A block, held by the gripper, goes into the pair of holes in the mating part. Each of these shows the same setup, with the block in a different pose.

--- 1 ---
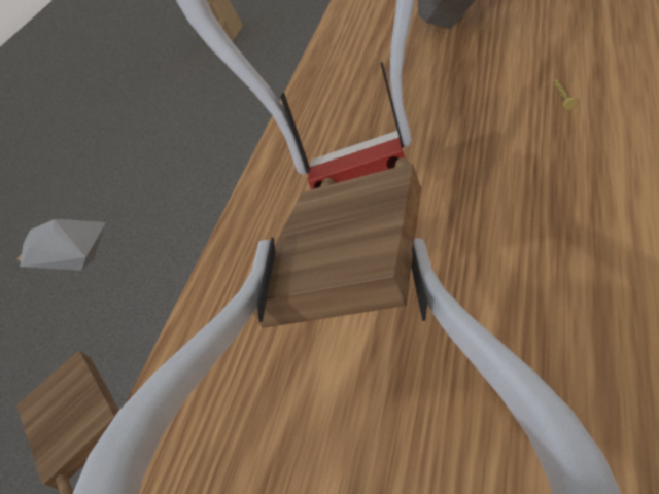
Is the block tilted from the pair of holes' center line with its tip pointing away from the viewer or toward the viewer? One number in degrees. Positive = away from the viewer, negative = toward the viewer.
-3
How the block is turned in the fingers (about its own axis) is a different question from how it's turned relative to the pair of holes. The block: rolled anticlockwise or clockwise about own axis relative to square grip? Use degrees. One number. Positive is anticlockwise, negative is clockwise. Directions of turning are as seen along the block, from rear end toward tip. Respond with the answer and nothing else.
21
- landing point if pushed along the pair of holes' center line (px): (364, 170)

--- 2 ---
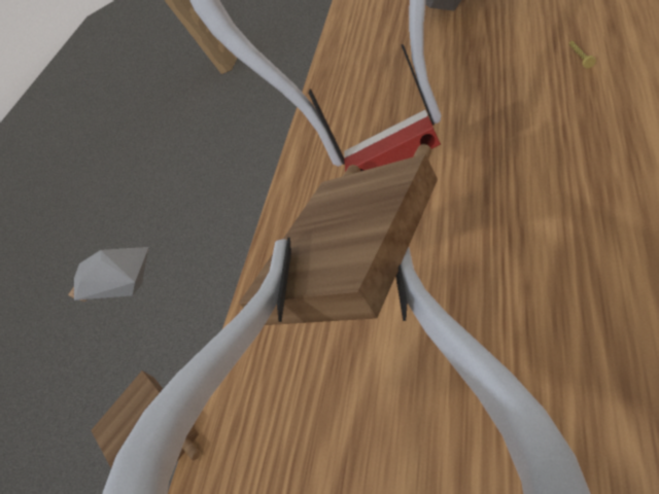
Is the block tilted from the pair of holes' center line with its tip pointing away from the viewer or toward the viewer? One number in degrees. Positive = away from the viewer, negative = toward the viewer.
-6
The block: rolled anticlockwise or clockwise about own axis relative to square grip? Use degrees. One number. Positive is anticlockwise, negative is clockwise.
30
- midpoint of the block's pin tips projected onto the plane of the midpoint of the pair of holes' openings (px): (385, 146)

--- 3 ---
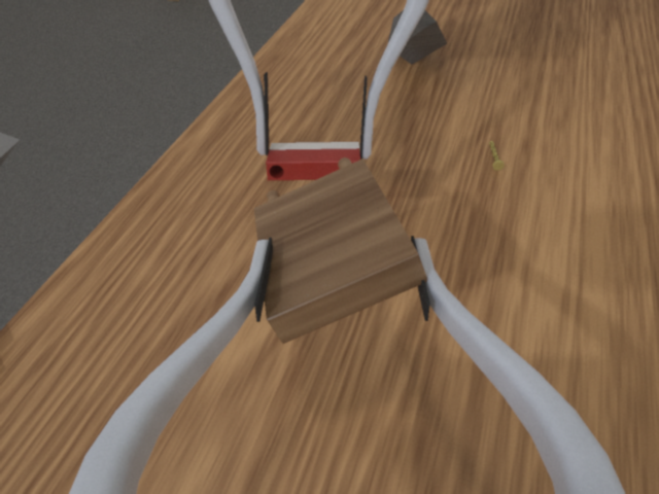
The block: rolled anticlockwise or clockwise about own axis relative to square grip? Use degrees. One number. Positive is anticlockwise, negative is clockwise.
21
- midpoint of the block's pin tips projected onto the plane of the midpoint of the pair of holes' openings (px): (309, 166)

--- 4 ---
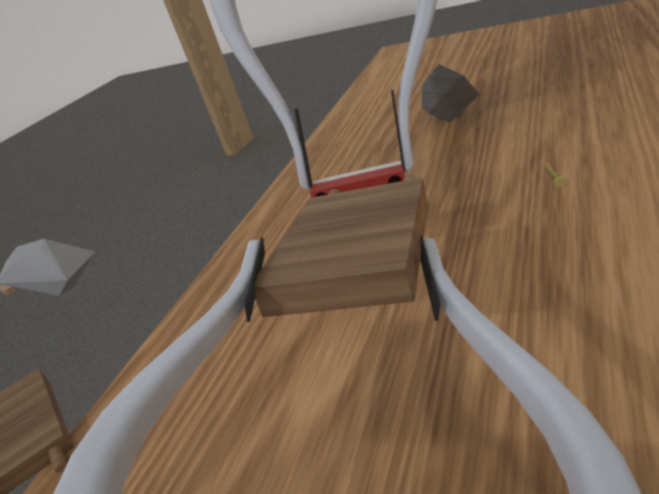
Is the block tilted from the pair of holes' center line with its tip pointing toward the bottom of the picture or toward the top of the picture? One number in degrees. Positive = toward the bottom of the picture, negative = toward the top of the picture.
-9
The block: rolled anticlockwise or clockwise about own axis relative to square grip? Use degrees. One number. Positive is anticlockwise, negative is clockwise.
15
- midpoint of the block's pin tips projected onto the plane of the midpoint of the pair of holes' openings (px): (372, 184)

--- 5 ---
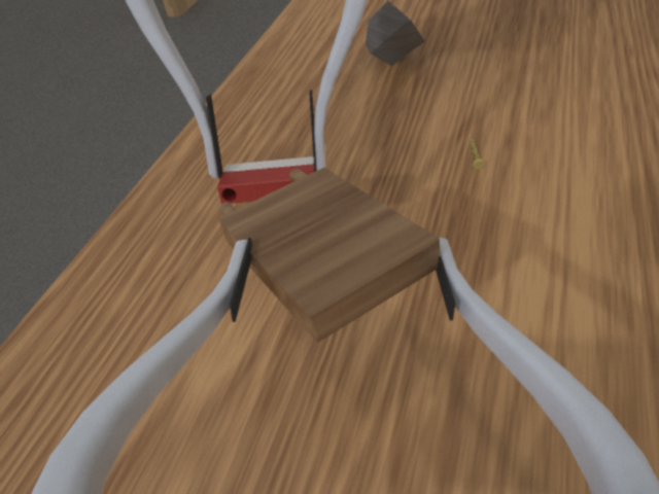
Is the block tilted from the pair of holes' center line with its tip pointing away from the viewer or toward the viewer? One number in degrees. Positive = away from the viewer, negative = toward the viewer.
13
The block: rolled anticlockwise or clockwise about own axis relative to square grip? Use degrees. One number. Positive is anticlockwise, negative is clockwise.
12
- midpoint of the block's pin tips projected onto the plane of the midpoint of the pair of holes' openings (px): (263, 180)

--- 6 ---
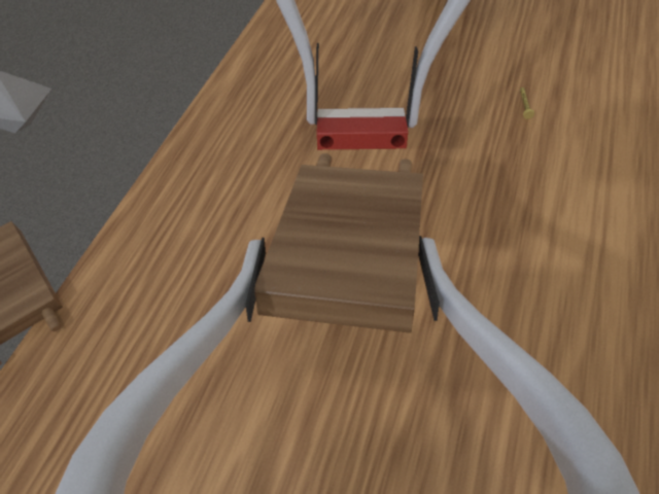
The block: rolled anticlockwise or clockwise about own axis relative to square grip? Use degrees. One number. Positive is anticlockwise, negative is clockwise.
0
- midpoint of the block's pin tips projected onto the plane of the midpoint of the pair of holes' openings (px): (362, 126)

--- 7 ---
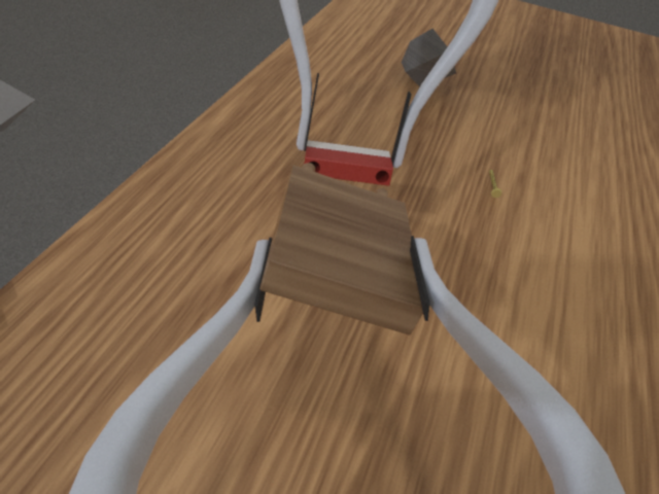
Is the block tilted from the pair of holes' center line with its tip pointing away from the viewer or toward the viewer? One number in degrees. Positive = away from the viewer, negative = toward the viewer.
0
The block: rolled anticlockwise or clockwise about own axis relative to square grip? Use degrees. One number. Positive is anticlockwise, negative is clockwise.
-21
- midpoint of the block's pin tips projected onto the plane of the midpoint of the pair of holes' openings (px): (344, 159)

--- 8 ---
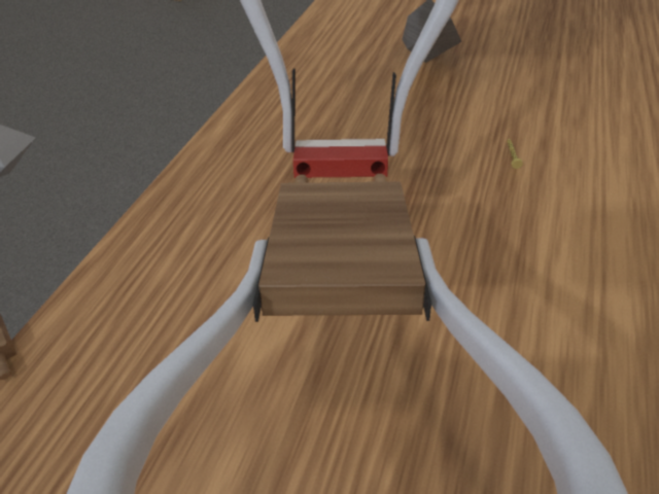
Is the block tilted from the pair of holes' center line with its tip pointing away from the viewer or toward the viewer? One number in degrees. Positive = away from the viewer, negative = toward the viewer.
0
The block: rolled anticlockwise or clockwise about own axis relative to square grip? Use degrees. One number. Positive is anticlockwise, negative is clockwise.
0
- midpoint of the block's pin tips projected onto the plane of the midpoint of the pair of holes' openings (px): (340, 168)
